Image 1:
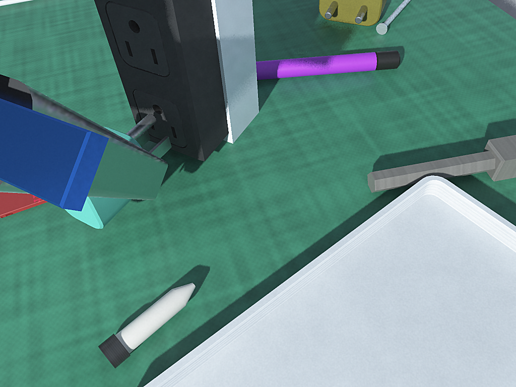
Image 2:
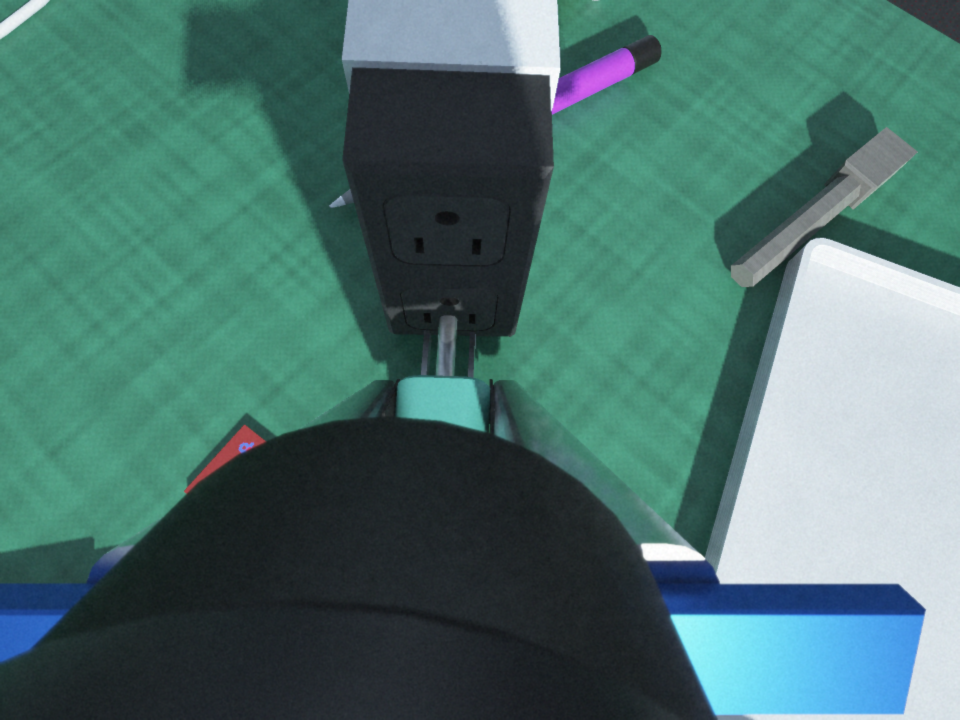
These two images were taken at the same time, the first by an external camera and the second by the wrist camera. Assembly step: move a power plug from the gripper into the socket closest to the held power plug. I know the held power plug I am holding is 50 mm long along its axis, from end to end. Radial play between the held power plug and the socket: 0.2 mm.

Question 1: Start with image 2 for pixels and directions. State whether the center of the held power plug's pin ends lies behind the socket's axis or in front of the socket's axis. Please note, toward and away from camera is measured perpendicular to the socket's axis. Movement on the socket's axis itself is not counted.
Behind
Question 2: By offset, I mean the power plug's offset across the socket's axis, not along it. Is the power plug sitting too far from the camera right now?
Yes
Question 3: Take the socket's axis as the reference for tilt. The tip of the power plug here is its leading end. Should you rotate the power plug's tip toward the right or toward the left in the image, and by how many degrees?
Toward the left, 2°
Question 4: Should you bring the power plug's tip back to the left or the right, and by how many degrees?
The left, 2°
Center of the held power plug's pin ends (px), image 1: [155, 128]
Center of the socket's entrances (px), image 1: [160, 119]
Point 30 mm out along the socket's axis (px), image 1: [116, 162]
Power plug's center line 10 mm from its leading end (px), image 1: [141, 141]
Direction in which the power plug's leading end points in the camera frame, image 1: [0.51, -0.66, 0.55]
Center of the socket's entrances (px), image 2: [449, 310]
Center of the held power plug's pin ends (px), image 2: [449, 326]
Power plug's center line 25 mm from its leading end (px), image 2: [444, 414]
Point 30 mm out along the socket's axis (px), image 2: [446, 417]
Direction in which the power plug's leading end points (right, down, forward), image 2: [0.03, -0.93, 0.37]
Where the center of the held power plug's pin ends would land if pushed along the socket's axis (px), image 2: [449, 313]
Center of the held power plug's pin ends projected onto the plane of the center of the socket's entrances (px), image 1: [161, 122]
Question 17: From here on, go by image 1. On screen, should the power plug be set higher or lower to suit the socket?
higher
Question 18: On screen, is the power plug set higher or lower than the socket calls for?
lower
